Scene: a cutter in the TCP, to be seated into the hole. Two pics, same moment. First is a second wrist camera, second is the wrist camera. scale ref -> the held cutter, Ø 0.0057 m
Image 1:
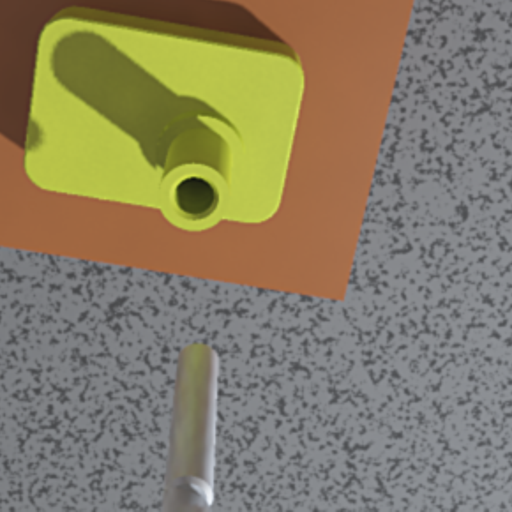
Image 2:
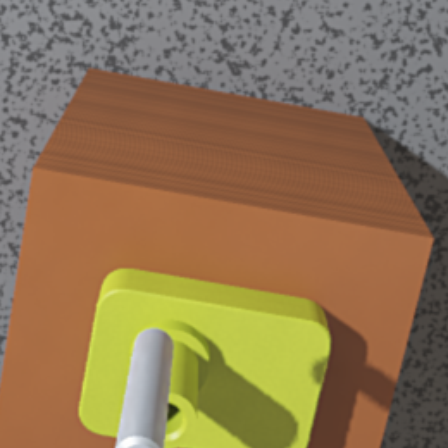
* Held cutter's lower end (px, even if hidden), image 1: (198, 358)
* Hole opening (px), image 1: (194, 197)
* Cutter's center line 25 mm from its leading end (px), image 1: (188, 486)
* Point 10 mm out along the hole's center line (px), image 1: (189, 226)
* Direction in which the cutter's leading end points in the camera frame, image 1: [-0.02, -0.31, 0.95]
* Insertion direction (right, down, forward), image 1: [-0.02, -0.28, 0.96]
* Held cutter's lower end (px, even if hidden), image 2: (154, 344)
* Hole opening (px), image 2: (164, 421)
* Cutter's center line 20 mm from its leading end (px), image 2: (143, 425)
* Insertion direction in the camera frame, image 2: [0.00, -0.22, 0.98]
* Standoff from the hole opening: 10.6 mm
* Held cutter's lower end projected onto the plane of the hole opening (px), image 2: (158, 308)
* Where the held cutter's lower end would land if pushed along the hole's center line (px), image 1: (201, 319)

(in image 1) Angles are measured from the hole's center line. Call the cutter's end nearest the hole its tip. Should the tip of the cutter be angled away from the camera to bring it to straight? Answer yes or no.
yes

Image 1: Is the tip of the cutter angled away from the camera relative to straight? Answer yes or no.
no

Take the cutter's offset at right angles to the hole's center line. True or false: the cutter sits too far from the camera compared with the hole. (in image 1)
True

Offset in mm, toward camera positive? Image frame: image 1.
-19.7 mm

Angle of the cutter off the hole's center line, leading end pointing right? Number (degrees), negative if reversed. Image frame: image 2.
1

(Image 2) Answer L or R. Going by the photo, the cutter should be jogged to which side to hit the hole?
R

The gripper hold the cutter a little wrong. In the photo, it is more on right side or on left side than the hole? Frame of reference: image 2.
Left side
